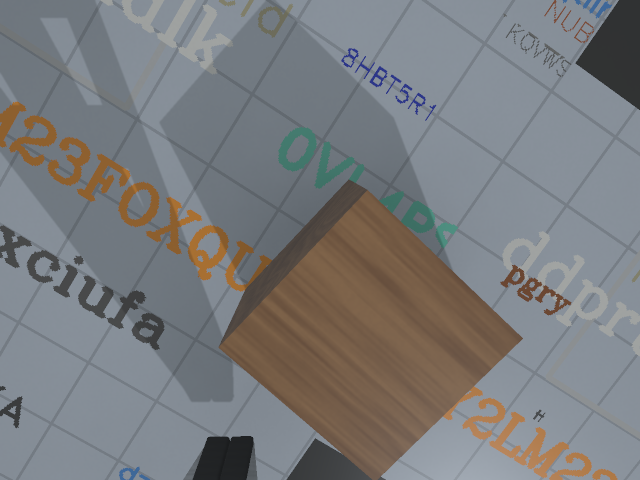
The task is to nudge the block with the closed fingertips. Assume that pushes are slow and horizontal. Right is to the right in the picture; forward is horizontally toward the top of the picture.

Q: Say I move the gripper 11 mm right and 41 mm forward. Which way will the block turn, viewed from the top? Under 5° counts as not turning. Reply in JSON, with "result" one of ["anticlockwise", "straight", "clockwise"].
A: {"result": "clockwise"}
